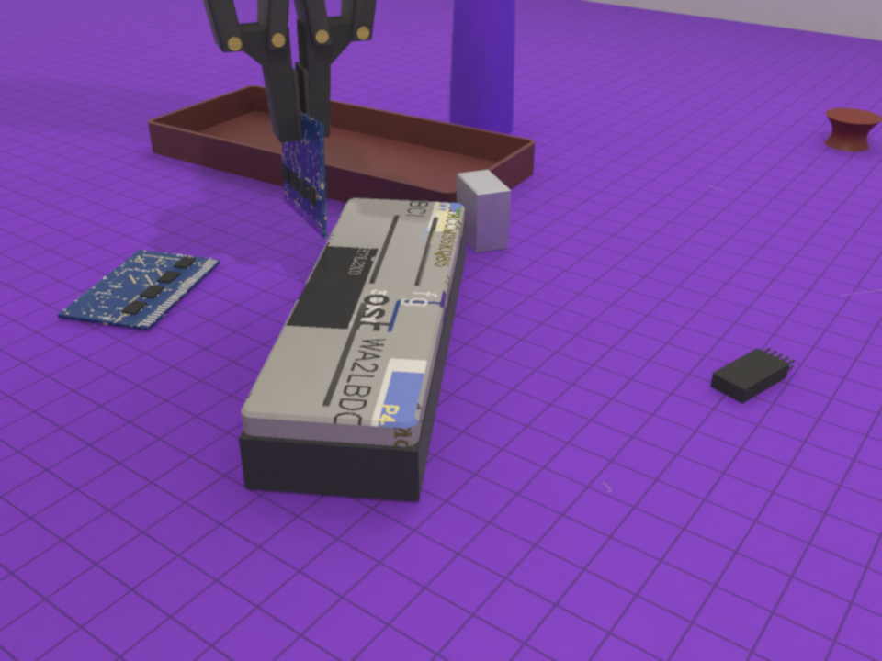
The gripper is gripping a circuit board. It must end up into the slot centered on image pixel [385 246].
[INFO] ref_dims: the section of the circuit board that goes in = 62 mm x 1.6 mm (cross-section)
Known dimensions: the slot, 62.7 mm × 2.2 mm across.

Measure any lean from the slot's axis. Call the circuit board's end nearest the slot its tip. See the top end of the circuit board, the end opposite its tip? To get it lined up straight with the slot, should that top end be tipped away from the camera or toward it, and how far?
Toward the camera, 10 degrees.
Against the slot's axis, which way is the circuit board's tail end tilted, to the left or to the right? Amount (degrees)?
Right, 2°
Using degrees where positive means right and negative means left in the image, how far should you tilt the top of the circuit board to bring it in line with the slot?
-2°
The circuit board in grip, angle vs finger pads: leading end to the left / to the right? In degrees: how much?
Left, 4°
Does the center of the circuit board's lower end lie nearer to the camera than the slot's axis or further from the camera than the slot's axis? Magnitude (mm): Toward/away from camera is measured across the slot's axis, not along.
Further, 4 mm
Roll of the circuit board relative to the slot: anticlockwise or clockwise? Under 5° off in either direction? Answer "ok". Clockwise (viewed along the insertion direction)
Anticlockwise
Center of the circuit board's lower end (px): (304, 218)
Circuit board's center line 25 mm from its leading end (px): (301, 153)
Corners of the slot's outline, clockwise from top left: (394, 215), (399, 215), (374, 283), (368, 282)
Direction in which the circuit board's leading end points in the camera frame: [-0.02, 0.93, 0.36]
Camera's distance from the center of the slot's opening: 35.8 cm
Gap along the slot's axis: 12 mm
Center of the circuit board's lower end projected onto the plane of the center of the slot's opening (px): (306, 245)
